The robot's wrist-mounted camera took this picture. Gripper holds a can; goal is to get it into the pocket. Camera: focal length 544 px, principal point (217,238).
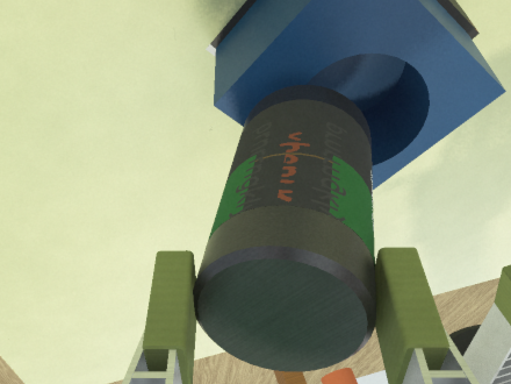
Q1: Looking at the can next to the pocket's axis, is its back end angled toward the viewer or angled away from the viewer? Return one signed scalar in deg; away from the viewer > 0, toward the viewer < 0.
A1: -7

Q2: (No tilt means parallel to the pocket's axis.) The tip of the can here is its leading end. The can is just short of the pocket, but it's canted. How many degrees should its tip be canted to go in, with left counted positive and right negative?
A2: +8°

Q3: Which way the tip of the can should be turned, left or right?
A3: It should be turned to the left.

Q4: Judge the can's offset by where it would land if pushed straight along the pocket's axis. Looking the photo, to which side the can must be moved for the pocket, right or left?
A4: Right
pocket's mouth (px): (359,116)
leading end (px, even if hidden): (305,141)
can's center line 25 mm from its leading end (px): (299,182)
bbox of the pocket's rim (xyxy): [292, 53, 429, 169]
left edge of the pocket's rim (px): (293,133)
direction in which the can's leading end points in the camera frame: [0.19, -0.65, 0.73]
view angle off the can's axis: 31 degrees
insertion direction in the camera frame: [0.02, -0.72, 0.70]
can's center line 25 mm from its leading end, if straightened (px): (312,187)
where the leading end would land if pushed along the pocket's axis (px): (303,129)
